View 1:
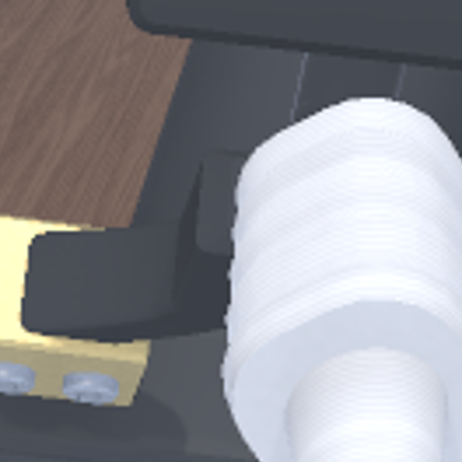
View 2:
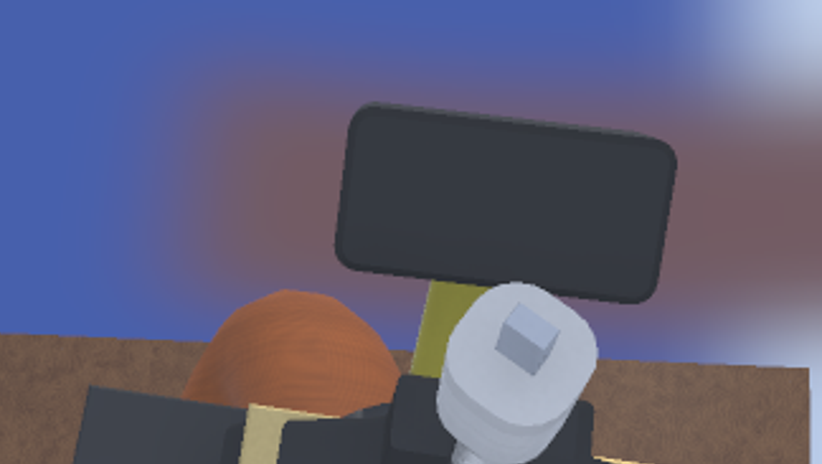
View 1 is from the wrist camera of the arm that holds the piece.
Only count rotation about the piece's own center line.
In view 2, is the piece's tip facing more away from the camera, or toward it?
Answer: Toward
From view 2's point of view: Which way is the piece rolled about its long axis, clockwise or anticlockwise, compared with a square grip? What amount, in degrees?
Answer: 30 degrees clockwise
